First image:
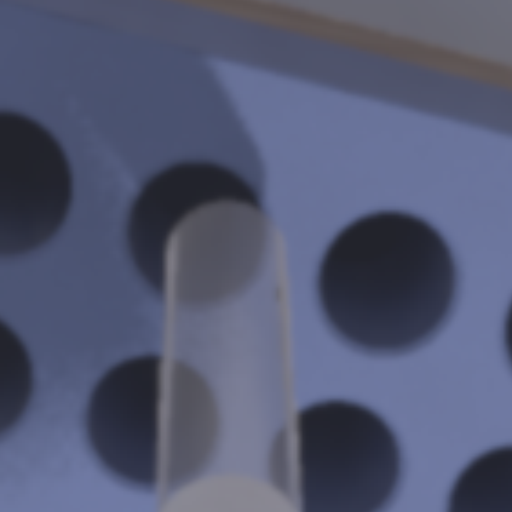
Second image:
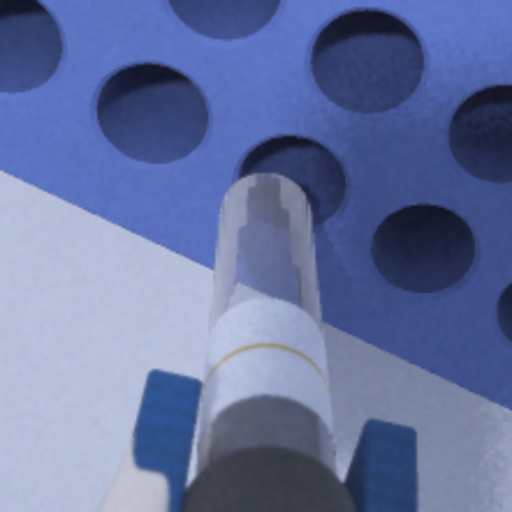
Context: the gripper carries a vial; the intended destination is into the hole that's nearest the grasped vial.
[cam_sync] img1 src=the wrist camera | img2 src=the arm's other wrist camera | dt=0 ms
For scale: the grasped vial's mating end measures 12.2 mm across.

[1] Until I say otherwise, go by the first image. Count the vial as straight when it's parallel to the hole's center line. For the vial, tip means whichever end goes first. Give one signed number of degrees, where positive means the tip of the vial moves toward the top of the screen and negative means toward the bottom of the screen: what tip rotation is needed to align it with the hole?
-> -15
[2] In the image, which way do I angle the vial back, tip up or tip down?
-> Tip down
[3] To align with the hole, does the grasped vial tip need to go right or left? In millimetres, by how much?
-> Left, 3.1 mm
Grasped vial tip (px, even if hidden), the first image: [226, 253]
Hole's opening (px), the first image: [196, 234]
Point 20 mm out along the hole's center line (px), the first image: [195, 275]
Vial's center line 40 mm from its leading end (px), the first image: [228, 464]
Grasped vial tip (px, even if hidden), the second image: [265, 214]
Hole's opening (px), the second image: [291, 187]
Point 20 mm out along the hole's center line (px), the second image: [283, 263]
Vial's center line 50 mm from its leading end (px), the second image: [266, 349]
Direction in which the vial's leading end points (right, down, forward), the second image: [-0.09, -0.37, 0.92]
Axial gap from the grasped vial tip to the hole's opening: 9.3 mm
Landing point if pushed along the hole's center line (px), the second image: [269, 180]
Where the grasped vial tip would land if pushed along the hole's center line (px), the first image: [226, 235]
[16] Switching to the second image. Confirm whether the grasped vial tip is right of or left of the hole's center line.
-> Left
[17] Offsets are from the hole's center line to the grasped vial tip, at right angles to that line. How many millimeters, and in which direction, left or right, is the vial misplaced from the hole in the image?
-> 3.1 mm, left
